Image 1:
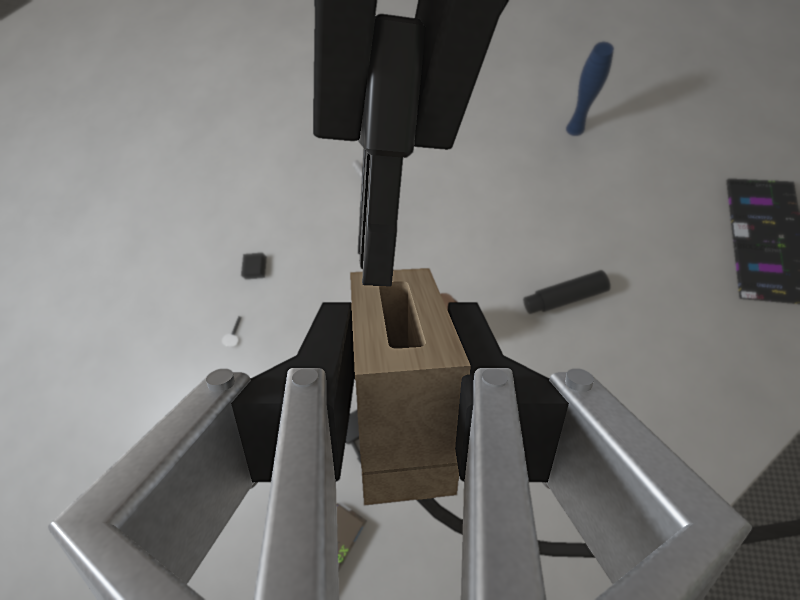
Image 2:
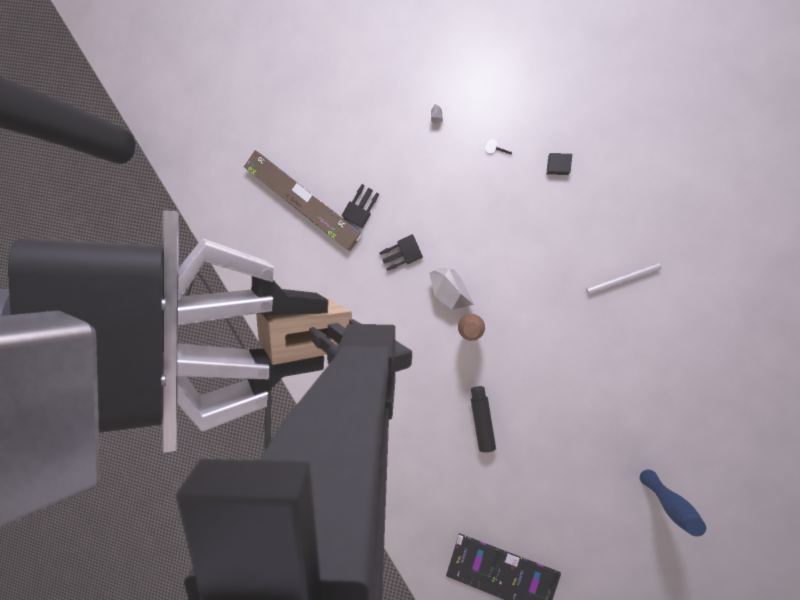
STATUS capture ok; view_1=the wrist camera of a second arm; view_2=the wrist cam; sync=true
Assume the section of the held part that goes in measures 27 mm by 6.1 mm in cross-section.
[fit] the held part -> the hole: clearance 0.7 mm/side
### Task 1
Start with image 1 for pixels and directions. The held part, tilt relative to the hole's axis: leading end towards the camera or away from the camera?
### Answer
Towards

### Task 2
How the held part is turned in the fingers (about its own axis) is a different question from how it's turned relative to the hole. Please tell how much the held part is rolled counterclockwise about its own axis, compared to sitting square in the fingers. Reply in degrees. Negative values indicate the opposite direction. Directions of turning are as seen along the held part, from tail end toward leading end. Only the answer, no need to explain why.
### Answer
-3

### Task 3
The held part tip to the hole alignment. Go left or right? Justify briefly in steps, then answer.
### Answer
Leading end at [372, 267], hole at [399, 310]
Gap along the axis ≈ 7.7 mm
Pushed straight in, it lands at [373, 295]
Its miss has a component of 25.5 px left
Scale that way ≈ 4.28 px/mm
Offset = 25.5 / 4.28 = 6.0 mm
Answer: Right

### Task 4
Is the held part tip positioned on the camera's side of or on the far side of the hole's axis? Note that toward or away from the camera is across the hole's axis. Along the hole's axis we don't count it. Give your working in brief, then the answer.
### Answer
Image 1: leading end at [372, 267], hole at [399, 310]
Image 2: leading end at [332, 328], hole at [313, 337]
Let g be the gap along the axis, d the offset away from image 1's camera, and s the offset to the right in image 1
s ≈ -5.9 mm
In image 1 it looks 10.1 mm out along the axis: 0.85 g + 0.52 d + 0.02 s = 10.1
In image 2 it looks -9.2 mm across the axis (down is positive): -0.7 d + 0.71 s = -9.2
Solving: g = 7.6 mm, d = 7.2 mm
Answer: Far side

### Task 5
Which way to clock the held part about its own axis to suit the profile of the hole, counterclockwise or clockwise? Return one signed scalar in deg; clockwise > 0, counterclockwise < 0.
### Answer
0

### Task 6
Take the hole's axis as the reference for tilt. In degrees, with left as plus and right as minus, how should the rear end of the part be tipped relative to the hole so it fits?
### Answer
+6°

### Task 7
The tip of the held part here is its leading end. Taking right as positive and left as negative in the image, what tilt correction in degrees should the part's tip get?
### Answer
6°
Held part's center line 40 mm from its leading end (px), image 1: [386, 73]
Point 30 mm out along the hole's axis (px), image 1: [399, 177]
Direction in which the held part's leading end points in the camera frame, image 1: [-0.09, 0.92, 0.38]
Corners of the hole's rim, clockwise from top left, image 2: [284, 334], [339, 325], [340, 339], [285, 348]
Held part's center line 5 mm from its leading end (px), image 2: [336, 332]
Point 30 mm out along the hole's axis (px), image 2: [333, 355]
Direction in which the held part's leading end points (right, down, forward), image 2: [-0.58, -0.28, 0.76]
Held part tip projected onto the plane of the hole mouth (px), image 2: [327, 324]
